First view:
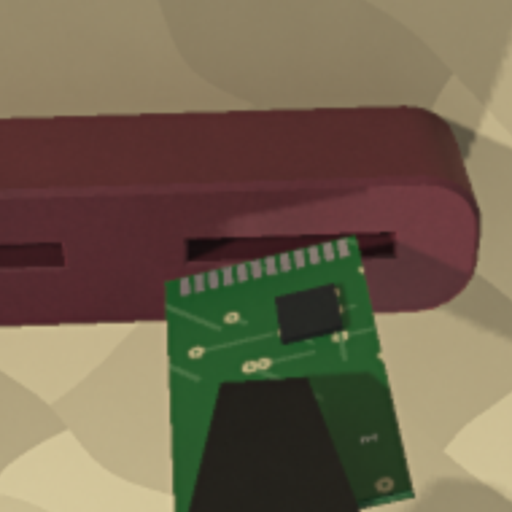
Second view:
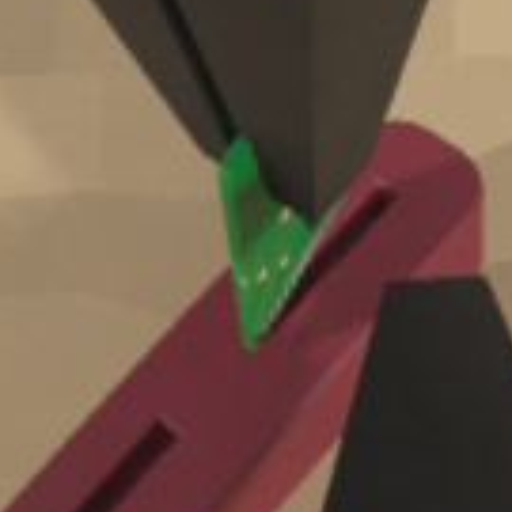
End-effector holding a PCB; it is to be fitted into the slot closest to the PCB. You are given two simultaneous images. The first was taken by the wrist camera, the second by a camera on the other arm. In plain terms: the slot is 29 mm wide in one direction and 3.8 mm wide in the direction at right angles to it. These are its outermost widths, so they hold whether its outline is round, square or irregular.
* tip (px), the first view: (260, 262)
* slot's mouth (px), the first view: (291, 248)
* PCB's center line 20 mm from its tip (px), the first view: (273, 361)
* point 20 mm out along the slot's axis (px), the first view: (300, 335)
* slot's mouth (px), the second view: (321, 259)
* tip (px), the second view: (297, 269)
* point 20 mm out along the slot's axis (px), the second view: (306, 184)
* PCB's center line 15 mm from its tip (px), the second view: (293, 215)
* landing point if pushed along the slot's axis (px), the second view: (300, 280)
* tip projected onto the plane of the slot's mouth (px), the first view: (259, 248)
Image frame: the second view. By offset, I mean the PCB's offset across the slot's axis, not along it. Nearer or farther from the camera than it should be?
nearer
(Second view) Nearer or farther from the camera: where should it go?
farther
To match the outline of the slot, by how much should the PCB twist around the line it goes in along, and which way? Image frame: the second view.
Clockwise, 13°.
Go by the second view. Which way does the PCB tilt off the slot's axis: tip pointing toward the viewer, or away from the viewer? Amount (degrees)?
away, 2°
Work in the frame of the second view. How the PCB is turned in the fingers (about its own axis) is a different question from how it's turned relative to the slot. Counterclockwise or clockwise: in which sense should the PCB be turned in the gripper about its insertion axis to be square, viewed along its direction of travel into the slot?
Clockwise
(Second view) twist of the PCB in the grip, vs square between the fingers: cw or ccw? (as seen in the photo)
ccw
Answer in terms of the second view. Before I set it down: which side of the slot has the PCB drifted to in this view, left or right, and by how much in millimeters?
Left, 3.6 millimeters
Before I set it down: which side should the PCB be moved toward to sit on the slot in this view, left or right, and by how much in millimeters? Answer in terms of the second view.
Right, 3.6 millimeters
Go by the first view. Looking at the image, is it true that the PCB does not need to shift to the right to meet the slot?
No
